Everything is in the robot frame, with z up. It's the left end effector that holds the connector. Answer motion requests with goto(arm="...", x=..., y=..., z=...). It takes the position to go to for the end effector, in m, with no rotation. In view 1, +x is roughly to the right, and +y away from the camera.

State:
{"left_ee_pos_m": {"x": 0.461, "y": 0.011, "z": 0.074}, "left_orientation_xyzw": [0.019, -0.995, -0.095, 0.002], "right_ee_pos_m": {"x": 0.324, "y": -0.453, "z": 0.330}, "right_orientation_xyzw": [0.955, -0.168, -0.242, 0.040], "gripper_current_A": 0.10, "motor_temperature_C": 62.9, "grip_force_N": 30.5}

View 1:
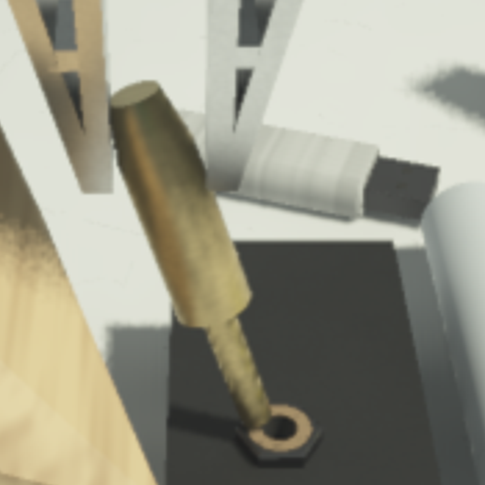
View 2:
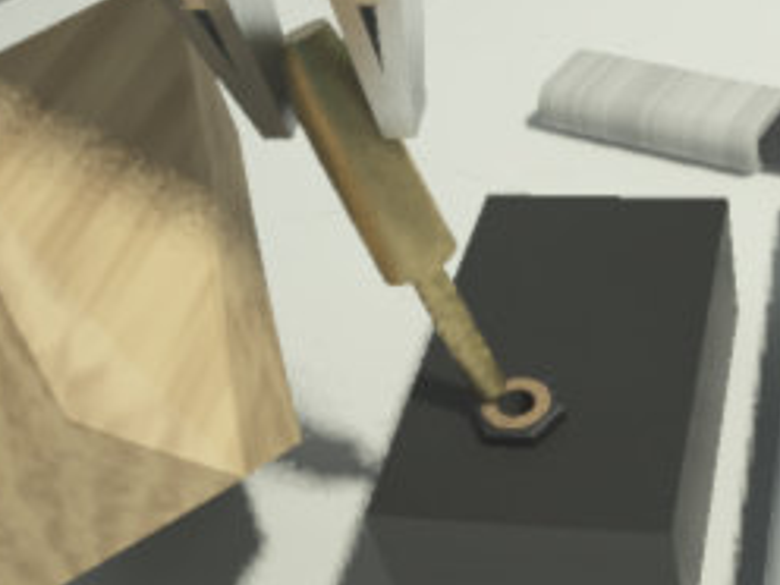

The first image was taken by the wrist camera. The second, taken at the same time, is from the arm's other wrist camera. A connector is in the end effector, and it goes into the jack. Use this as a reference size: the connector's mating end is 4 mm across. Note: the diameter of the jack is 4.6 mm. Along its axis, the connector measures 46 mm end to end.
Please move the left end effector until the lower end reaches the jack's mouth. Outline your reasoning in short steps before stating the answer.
Now at {"x": 0.461, "y": 0.011, "z": 0.074}
Move by {"x": 0.003, "y": -0.001, "z": -0.001}
x: 0.461 + 0.003 = 0.464
y: 0.011 - 0.001 = 0.010
z: 0.074 - 0.001 = 0.073
Answer: goto(arm="left", x=0.464, y=0.010, z=0.073)
